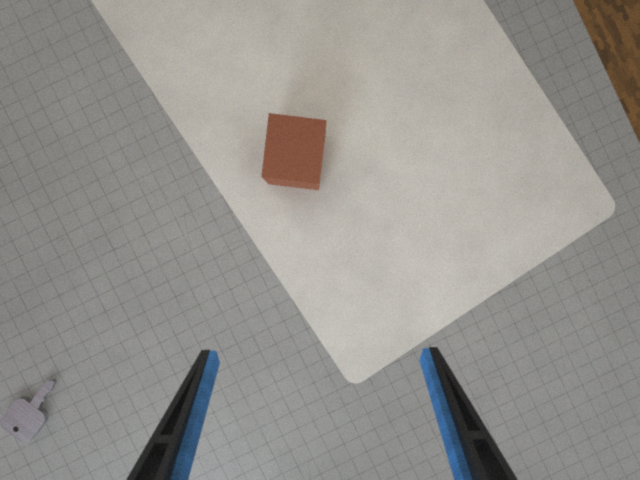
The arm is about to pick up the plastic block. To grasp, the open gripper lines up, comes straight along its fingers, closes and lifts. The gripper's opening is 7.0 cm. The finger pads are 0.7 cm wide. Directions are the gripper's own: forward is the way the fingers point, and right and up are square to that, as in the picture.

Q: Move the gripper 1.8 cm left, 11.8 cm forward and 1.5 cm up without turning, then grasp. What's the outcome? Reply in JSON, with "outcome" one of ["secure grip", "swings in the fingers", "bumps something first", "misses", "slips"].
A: {"outcome": "secure grip"}
